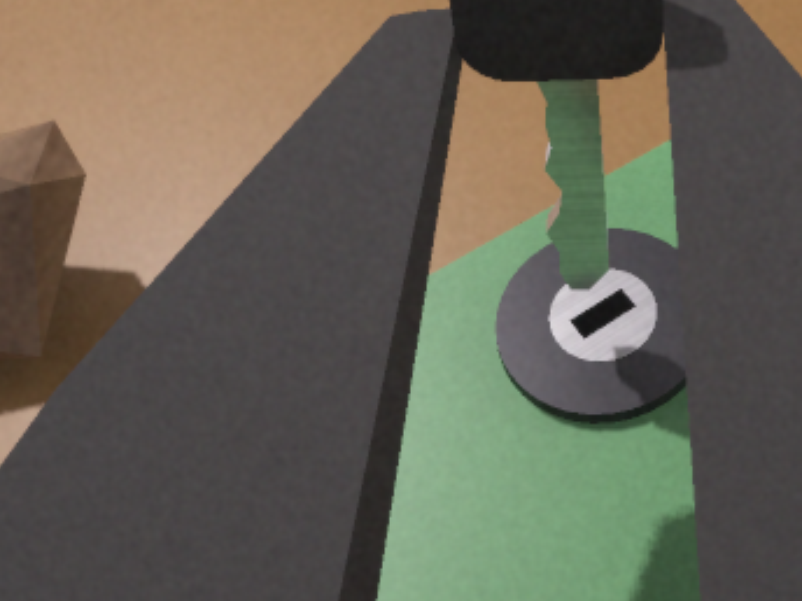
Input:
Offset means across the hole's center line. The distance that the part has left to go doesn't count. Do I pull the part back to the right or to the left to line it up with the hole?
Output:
right

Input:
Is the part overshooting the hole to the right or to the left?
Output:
left

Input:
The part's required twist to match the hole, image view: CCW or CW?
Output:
CCW

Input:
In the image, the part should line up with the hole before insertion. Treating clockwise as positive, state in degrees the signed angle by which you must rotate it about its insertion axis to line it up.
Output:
-34°

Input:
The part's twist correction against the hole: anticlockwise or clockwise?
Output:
The twist correction is anticlockwise.

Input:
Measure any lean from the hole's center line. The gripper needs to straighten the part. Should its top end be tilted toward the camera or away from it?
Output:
toward

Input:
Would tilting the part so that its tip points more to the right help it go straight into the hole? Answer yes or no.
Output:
yes

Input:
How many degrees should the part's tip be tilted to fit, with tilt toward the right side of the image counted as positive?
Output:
3°

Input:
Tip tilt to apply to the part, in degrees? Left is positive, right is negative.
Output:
-3°

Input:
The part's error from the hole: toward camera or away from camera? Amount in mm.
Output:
Toward camera, 1.0 mm.
